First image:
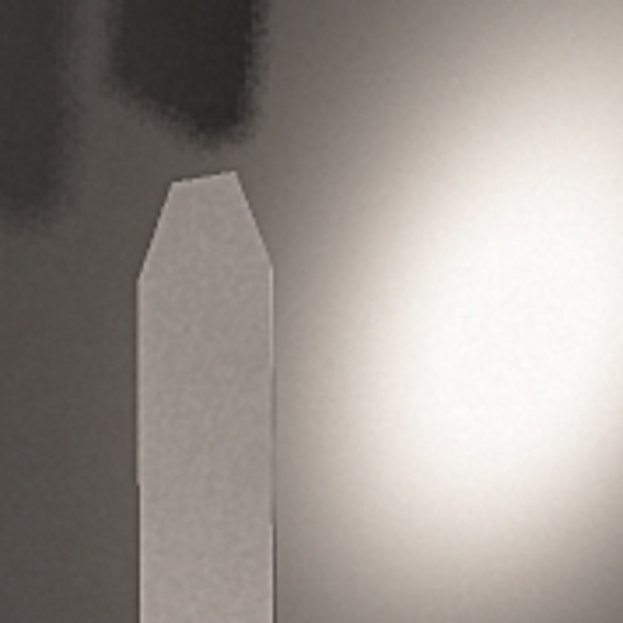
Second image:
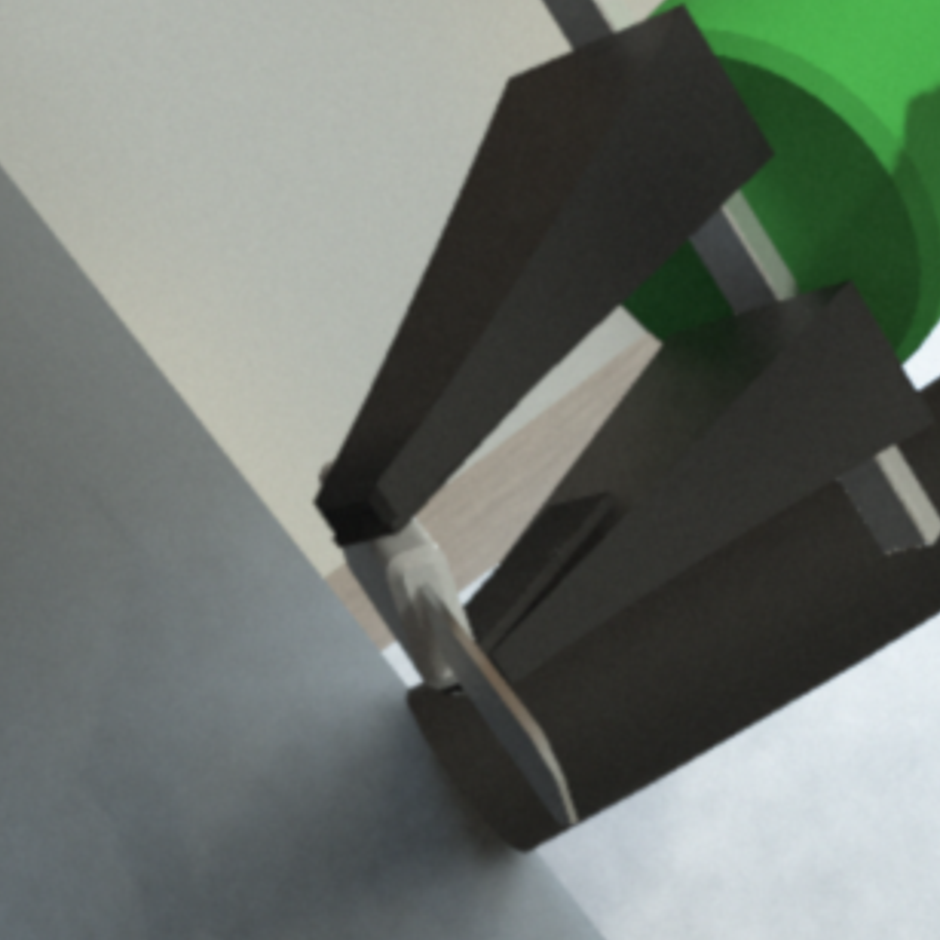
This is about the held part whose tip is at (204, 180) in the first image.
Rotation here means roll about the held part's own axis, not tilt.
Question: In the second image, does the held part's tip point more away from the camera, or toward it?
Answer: Toward

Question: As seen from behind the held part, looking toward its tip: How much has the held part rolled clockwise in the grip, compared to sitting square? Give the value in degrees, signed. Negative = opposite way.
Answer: -15

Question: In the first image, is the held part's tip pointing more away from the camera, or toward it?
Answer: Away
